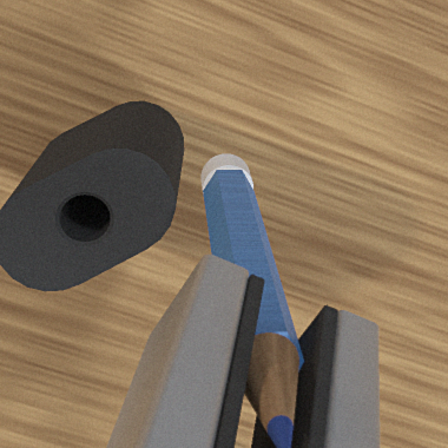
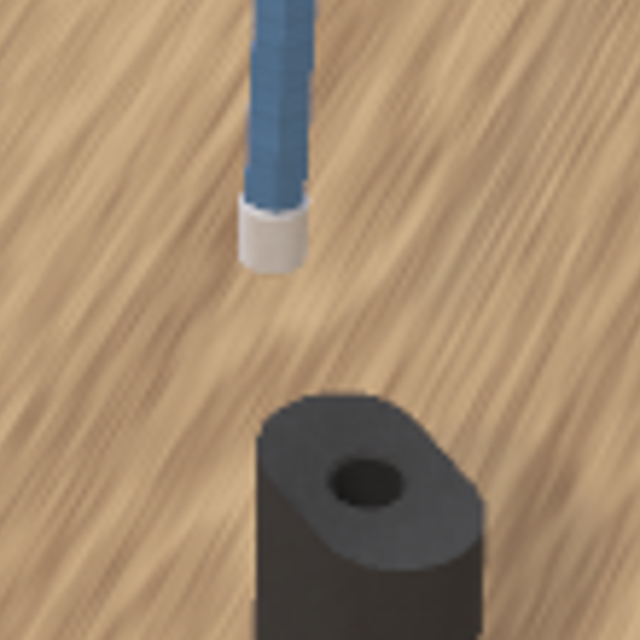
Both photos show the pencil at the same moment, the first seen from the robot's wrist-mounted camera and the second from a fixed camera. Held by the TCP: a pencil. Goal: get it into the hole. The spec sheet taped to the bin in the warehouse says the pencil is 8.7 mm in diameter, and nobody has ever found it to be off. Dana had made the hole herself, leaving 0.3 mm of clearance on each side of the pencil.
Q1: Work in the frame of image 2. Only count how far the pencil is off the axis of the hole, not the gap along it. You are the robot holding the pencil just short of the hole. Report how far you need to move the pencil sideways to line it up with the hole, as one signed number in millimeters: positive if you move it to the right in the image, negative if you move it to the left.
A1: +12.5 mm
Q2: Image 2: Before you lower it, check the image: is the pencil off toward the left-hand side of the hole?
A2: Yes
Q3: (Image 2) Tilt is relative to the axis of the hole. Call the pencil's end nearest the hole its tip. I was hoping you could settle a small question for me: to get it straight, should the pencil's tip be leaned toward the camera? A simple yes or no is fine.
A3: No
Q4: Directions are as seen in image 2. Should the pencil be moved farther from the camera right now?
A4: No
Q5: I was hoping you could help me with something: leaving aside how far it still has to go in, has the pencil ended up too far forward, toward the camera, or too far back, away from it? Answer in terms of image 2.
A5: back
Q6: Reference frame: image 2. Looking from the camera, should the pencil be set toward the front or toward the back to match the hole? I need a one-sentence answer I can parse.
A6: It should be set toward the front.
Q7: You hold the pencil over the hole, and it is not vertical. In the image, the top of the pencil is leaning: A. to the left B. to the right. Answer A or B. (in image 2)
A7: B
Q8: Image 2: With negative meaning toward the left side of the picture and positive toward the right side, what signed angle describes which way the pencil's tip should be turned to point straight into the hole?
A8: +2°
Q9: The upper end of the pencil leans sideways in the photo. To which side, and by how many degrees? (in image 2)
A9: Right, 2°
